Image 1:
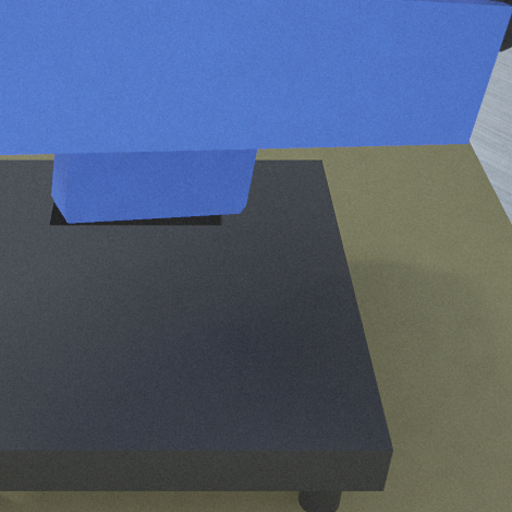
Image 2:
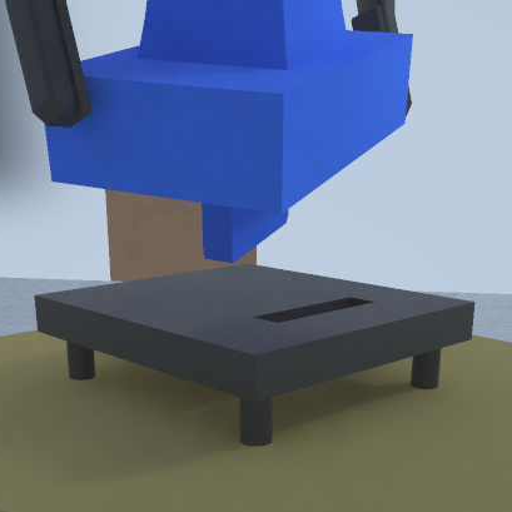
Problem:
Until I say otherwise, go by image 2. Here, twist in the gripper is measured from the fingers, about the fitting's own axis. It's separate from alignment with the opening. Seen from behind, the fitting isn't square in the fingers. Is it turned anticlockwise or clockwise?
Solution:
anticlockwise
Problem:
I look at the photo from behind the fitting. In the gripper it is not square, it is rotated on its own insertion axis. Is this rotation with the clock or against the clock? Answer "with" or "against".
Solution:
against
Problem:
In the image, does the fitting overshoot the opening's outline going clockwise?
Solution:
No.
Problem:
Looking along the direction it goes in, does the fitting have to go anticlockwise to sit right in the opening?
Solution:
No
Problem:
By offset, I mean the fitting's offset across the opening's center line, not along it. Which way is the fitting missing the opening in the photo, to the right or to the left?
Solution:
It's missing it to the left.
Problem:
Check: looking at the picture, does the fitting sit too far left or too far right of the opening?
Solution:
Too far left
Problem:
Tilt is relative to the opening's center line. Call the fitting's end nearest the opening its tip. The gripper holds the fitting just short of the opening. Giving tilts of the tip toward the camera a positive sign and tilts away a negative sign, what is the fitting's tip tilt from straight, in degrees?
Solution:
-11.8°
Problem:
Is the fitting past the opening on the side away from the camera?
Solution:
Yes
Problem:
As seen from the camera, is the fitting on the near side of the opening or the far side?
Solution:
far
